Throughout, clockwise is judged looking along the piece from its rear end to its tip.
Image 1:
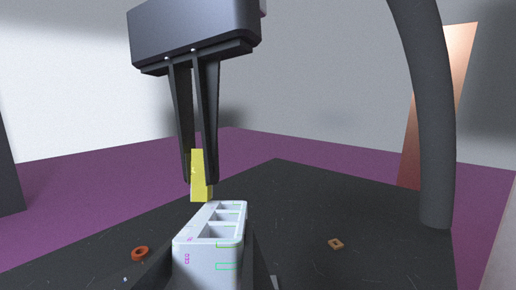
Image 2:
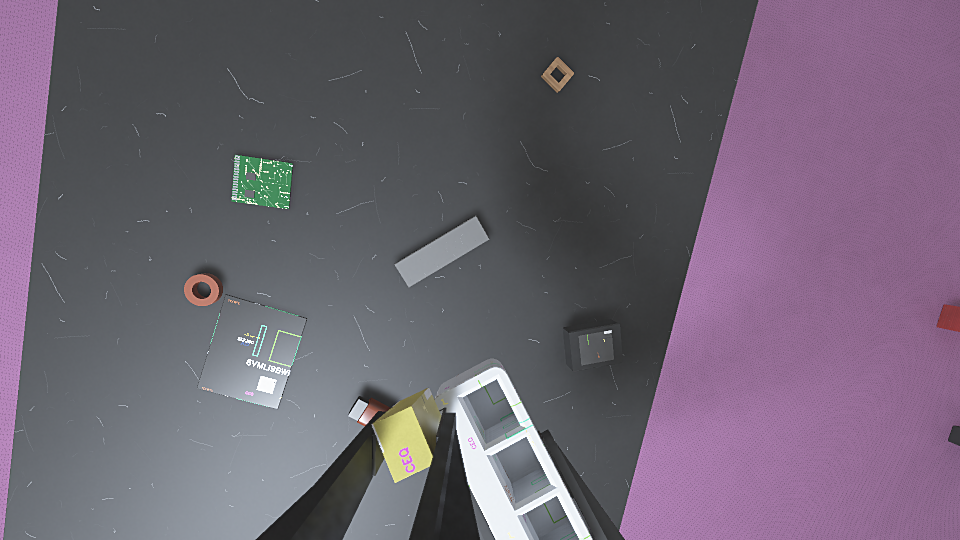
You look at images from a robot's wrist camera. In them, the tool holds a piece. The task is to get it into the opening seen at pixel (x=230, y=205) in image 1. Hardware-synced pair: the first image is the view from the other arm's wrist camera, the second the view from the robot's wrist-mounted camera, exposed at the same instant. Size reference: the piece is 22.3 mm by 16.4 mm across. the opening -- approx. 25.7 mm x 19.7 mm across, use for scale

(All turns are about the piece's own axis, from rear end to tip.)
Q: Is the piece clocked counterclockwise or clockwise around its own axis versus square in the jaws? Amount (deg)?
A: 25.4° counterclockwise
